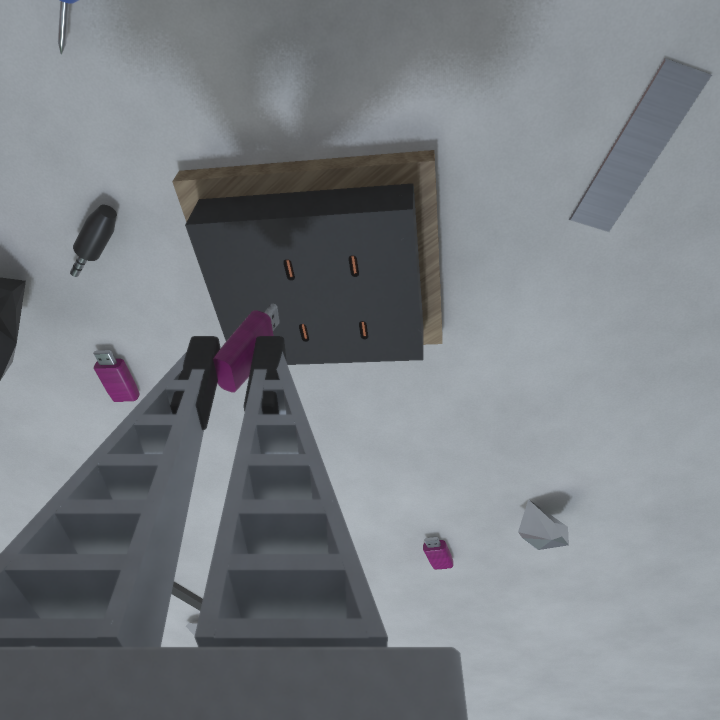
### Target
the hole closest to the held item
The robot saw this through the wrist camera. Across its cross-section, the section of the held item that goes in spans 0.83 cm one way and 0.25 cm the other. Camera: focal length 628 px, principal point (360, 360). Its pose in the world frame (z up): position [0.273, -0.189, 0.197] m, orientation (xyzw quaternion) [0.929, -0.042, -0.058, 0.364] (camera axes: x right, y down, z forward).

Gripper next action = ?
Tilt the held item's tail end 18° right and 9° to the near side, pivoting on its tip. Twist it 7° counterclockwise, as seen from its tail end. Shift the held item 0.0005 m right and 0.0014 m to the far side. Then guide it straight in.
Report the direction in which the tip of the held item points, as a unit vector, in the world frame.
[0.34, 0.00, -0.94]
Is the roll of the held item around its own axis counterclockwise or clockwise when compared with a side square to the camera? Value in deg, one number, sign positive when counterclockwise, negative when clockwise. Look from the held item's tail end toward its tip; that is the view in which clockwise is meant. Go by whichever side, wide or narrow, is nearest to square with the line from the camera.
34
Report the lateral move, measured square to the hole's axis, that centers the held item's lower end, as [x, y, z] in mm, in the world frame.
[-0.1, -1.5, 0.0]
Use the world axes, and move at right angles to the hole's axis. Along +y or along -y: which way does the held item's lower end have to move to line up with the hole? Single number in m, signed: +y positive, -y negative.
-0.0015
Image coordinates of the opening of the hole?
(289, 270)
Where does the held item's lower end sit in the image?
(275, 313)
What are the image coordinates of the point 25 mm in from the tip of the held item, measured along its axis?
(231, 367)
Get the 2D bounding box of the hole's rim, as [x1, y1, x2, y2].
[283, 259, 294, 280]
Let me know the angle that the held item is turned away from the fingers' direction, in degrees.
24°
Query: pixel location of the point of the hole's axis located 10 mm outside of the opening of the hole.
(284, 287)
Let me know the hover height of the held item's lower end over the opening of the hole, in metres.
0.0251 m
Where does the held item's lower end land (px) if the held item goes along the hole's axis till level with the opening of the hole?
(288, 266)
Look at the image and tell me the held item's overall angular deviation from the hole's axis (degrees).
20°
